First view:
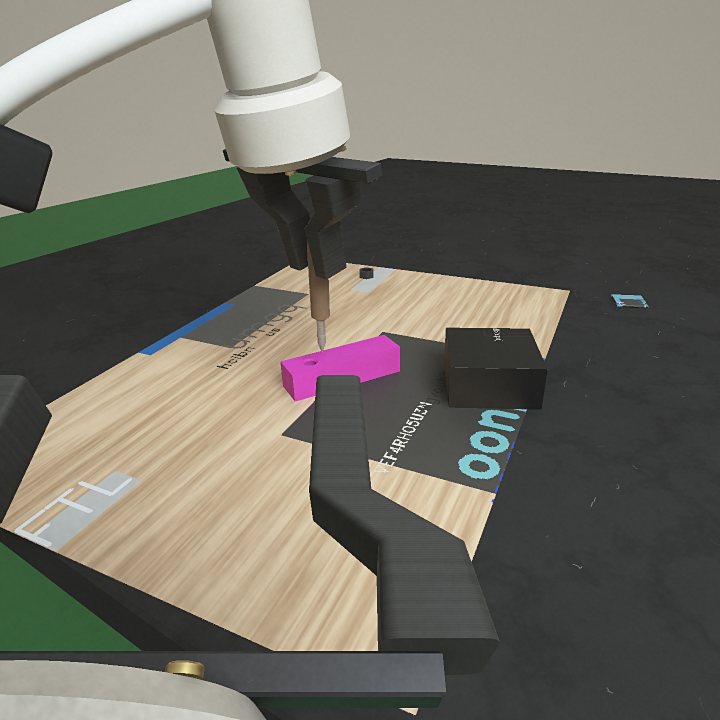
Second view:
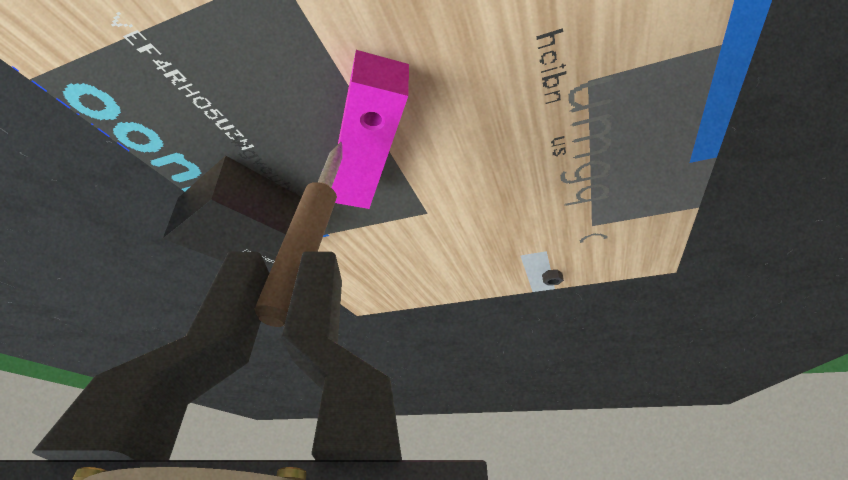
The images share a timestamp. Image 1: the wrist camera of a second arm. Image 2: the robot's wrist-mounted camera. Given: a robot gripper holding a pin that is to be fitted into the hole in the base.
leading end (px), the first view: [322, 352]
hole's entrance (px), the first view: [310, 361]
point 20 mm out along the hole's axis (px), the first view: [307, 332]
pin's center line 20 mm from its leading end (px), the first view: [320, 323]
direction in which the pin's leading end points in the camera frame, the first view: [0.00, 0.79, 0.61]
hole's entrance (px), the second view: [372, 121]
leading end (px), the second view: [341, 142]
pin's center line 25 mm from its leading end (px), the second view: [322, 191]
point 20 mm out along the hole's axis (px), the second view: [368, 160]
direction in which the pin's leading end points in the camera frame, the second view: [0.14, -0.80, 0.59]
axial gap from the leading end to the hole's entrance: 10.1 mm
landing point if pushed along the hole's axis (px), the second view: [343, 123]
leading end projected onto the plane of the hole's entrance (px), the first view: [323, 367]
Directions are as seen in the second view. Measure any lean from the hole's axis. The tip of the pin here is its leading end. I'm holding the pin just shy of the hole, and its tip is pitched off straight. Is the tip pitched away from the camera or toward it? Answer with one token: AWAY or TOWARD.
AWAY
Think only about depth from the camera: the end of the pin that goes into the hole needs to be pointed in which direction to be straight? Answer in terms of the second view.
Toward the camera
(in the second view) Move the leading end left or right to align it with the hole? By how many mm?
10.6 mm right
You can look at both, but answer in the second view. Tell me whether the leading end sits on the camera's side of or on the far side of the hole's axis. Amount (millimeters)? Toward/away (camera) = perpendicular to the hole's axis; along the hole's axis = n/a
3.3 mm to the far side
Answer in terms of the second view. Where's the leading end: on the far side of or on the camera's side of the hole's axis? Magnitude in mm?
3.3 mm to the far side
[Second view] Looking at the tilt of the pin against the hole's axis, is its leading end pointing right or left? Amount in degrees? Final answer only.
9° right
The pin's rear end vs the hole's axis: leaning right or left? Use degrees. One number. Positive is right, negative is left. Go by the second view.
-9
